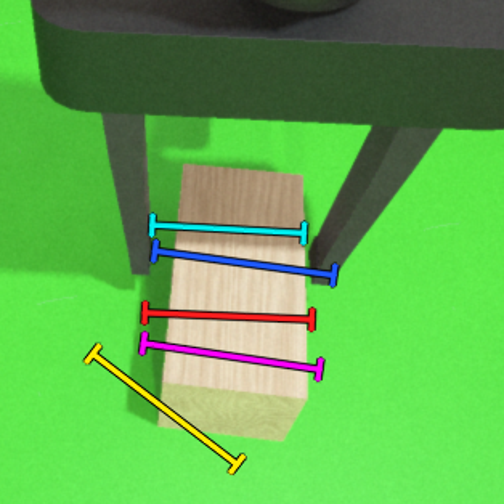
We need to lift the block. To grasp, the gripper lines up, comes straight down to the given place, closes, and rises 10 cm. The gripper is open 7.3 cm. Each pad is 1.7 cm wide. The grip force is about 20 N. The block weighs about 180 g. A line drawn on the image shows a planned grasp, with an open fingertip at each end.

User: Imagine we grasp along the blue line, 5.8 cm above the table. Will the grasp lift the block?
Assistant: No
